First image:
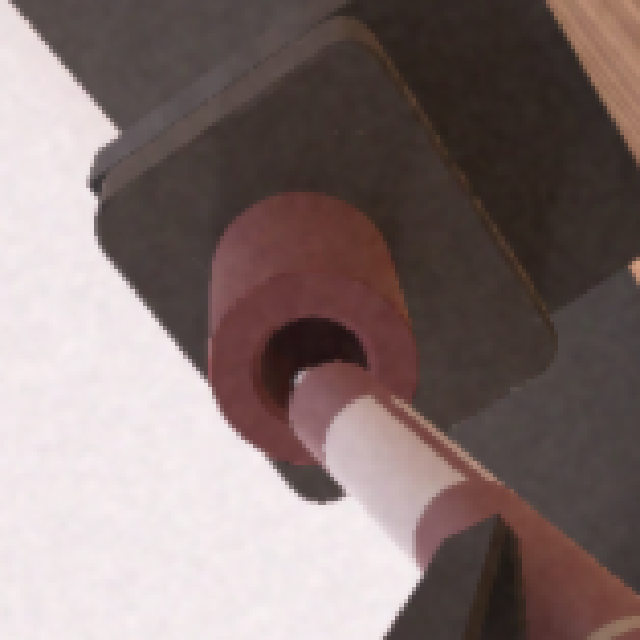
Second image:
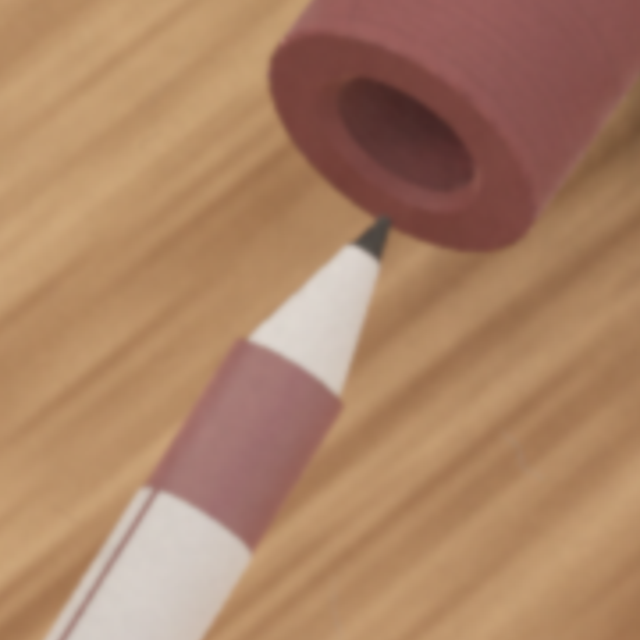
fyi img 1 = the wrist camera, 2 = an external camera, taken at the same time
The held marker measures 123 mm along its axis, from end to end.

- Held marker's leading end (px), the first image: (300, 374)
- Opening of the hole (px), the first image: (314, 371)
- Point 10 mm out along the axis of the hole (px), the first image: (317, 399)
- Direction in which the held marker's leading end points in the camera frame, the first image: [-0.35, -0.36, 0.86]
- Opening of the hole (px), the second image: (398, 144)
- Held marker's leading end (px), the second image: (387, 218)
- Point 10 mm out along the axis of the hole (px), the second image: (343, 220)
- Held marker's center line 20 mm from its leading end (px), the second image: (275, 396)
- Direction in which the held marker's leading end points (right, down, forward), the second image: [0.52, -0.84, 0.17]
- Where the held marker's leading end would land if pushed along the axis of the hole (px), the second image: (430, 159)
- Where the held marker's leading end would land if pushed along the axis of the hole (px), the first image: (298, 353)
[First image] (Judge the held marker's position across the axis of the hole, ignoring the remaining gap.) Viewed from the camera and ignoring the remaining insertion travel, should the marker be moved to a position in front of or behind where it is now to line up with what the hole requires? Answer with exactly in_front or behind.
behind
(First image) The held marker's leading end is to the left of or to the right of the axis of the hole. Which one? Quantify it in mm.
2 mm left
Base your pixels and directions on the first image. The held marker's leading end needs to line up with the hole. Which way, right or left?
Right
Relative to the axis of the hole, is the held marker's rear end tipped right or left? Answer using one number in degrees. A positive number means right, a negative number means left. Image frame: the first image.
13
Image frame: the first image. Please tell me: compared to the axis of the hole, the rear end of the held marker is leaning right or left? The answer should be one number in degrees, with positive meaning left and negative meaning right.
-13
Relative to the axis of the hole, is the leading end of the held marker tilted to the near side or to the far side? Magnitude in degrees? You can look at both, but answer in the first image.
7 deg to the far side
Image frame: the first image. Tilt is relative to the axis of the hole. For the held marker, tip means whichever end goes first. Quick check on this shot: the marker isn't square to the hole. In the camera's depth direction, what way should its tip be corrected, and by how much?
Toward the camera, 7°
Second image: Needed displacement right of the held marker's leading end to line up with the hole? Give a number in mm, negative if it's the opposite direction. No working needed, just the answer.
-3
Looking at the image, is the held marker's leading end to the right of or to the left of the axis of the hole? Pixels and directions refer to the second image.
Right
